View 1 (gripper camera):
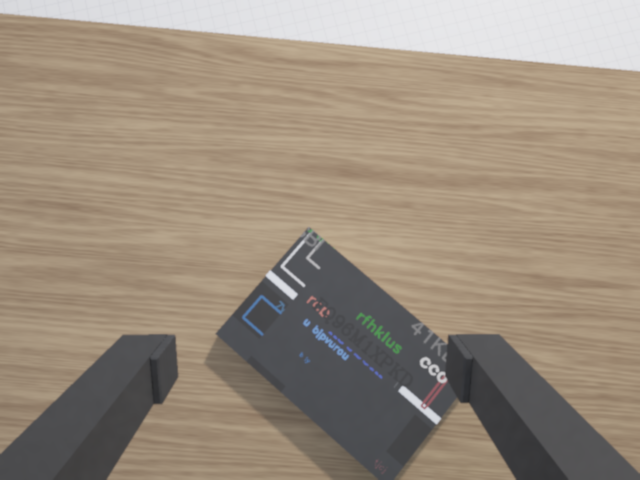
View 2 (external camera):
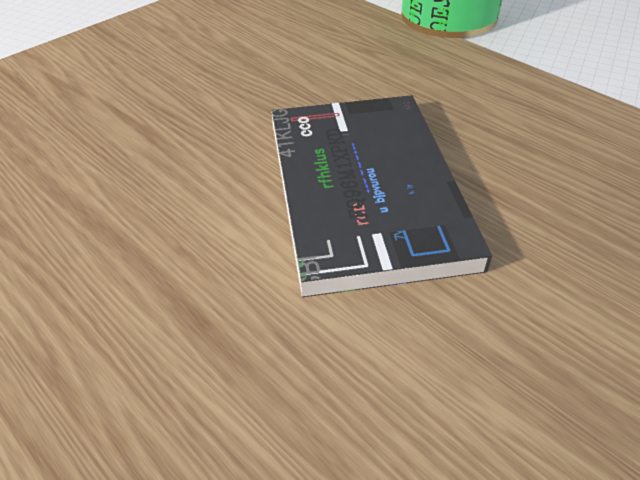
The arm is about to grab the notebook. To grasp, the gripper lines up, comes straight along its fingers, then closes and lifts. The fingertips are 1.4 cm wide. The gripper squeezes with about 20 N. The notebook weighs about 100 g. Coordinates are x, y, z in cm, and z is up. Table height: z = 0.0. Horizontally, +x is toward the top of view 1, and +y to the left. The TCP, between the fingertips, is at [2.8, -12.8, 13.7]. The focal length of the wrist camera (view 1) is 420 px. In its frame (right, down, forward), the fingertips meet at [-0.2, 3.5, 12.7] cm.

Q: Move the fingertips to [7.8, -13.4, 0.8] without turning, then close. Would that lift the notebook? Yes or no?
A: No

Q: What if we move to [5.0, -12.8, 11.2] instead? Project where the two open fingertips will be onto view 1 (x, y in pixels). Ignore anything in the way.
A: [201, 285] and [422, 285]

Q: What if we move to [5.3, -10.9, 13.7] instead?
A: [117, 273] and [380, 273]

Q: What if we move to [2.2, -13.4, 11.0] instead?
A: [215, 364] and [438, 363]
